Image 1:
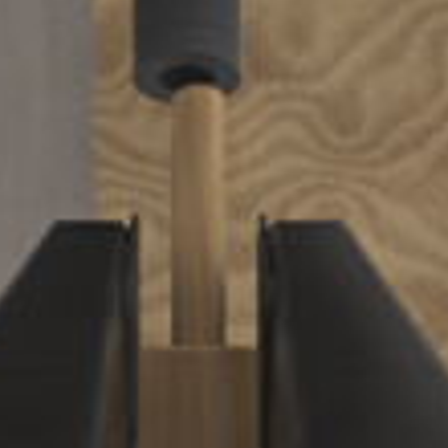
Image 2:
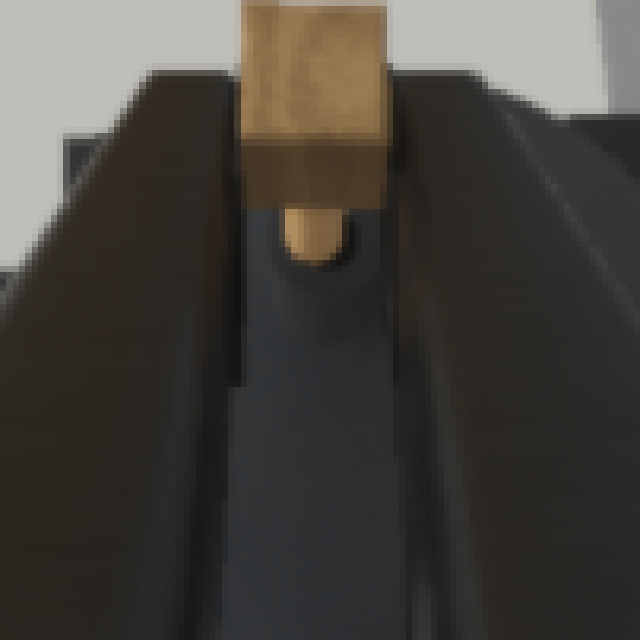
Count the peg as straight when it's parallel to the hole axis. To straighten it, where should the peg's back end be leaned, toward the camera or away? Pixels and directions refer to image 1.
It should be leaned toward the camera.

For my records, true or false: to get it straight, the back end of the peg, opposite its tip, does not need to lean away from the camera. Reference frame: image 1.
True

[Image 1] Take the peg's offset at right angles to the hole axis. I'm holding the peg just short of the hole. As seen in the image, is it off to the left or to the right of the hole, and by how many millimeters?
To the right, 0.9 mm

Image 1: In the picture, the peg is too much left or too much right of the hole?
Too much right

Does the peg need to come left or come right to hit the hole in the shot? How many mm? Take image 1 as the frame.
Left, 0.9 mm
